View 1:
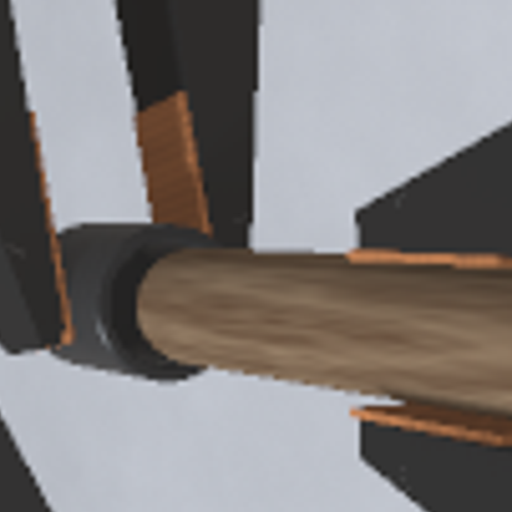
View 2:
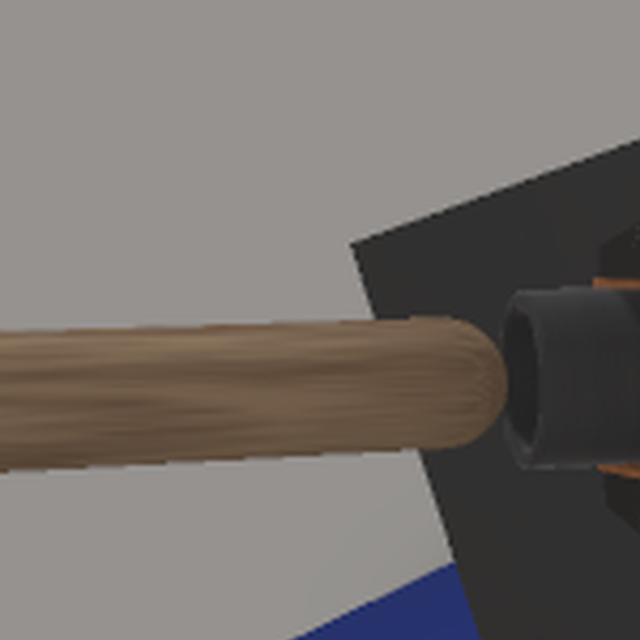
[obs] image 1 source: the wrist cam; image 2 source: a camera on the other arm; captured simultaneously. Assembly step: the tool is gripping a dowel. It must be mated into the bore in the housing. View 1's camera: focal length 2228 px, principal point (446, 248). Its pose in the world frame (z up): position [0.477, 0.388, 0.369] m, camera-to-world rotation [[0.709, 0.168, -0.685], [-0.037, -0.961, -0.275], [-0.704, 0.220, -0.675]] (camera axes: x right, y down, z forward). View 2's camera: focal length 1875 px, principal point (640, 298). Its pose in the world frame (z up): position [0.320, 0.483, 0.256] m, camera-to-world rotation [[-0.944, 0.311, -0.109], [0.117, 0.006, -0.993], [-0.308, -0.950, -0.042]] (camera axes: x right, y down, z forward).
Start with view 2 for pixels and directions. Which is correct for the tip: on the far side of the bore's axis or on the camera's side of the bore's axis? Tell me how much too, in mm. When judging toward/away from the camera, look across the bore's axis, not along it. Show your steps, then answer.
View 2: tip at (504, 380), bore at (519, 380)
View 1: tip at (176, 303), bore at (171, 303)
Let g be the gap along the axis, d the offset away from view 2's camera, and s the offset downward in view 2
s ≈ 0.0 mm
In view 2 it looks 1.2 mm out along the axis: 0.97 g + 0.26 d = 1.2
In view 1 it looks 0.0 mm across the axis (down is positive): 0.95 d - 0.32 s = 0.0
Solving: g = 1.2 mm, d = 0.0 mm
Answer: 0.0 mm
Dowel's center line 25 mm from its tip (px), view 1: (280, 315)
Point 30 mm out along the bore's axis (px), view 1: (297, 316)
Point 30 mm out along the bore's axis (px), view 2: (150, 395)
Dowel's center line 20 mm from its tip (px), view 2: (262, 391)
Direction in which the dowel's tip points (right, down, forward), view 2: [0.95, -0.03, 0.32]
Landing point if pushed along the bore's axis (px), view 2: (519, 380)
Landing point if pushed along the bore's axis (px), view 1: (171, 303)

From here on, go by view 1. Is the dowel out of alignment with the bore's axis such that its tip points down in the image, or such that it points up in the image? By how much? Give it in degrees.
0°

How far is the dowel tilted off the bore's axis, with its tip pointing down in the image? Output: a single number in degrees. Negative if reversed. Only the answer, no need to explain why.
0
